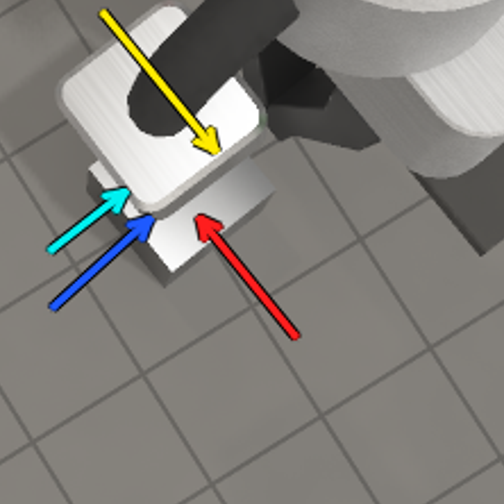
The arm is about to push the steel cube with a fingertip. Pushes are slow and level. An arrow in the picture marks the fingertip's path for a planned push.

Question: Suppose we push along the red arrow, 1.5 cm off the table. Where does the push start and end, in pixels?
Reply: From (295, 336) to (200, 218)

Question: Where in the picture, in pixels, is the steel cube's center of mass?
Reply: (178, 190)

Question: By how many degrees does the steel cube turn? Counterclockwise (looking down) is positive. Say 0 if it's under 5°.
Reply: 0
